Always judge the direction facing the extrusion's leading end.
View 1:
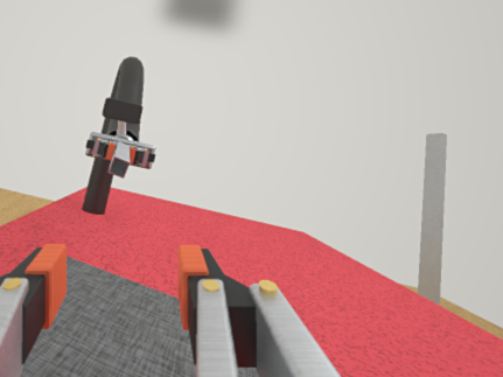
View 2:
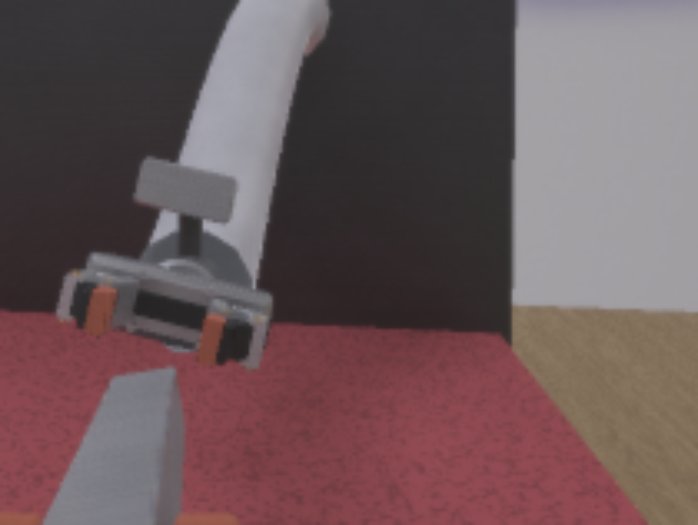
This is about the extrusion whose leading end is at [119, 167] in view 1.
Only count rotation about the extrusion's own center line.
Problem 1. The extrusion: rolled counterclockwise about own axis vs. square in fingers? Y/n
no
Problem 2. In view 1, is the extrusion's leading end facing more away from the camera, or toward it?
toward
